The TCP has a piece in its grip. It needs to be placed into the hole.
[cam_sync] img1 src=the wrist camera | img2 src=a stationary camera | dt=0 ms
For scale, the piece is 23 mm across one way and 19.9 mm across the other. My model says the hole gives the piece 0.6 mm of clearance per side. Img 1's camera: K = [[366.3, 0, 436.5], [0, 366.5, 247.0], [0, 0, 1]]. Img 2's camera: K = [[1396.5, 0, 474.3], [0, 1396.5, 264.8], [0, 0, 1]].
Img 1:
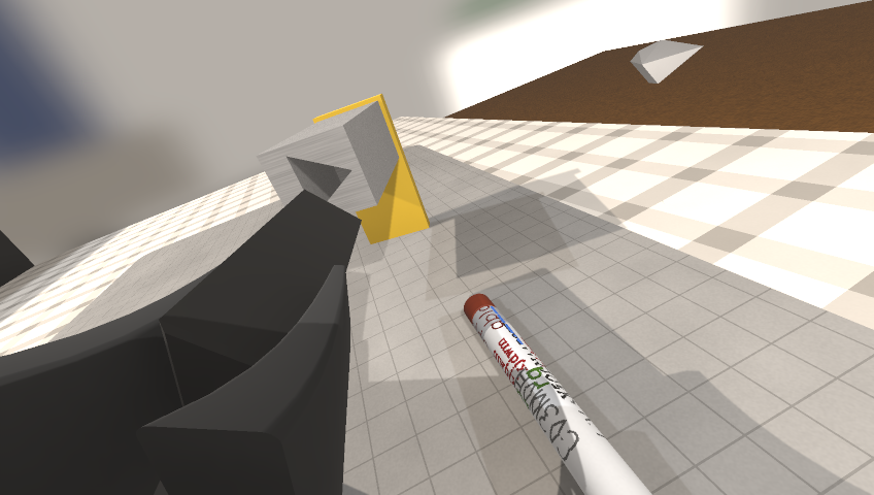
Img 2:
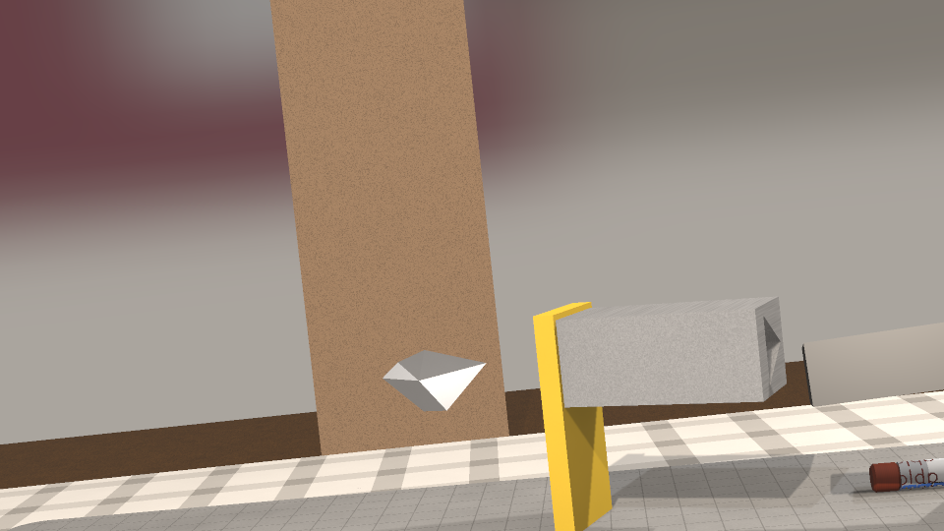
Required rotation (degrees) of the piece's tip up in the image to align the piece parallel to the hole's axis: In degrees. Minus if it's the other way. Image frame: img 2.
6

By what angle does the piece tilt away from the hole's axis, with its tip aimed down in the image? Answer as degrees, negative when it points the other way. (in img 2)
6

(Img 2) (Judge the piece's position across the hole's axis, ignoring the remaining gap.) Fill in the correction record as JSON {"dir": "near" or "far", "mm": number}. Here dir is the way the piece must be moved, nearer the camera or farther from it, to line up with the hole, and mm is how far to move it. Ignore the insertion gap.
{"dir": "near", "mm": 3.0}

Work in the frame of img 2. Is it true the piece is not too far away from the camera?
No

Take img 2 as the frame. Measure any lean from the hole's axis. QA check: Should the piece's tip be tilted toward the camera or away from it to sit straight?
The tip should be tilted 9° away from the camera.

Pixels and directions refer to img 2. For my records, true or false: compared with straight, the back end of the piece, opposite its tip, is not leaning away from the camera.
False

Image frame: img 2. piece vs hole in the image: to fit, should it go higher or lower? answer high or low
high

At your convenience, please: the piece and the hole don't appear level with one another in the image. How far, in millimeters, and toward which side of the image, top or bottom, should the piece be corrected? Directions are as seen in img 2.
Toward the top, 11.6 mm

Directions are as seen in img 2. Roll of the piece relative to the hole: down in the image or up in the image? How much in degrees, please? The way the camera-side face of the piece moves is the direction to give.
20° up

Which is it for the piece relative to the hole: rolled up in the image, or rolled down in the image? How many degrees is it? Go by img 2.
20° up

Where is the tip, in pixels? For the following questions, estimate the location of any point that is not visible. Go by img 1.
(326, 219)

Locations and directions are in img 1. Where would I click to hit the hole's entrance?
(318, 181)

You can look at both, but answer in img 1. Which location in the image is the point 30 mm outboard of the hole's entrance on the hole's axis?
(288, 211)

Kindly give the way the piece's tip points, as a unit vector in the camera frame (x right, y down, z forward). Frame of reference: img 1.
[-0.10, -0.36, 0.93]

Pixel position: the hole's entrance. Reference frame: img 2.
(771, 347)

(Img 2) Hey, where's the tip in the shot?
(807, 378)

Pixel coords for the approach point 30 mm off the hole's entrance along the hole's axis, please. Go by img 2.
(857, 343)

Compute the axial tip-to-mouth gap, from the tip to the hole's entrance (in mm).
11.5

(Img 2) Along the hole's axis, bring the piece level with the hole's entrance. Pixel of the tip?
(775, 379)

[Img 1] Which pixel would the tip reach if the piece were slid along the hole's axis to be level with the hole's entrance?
(334, 207)

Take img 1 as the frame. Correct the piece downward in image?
No

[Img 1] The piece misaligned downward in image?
Yes
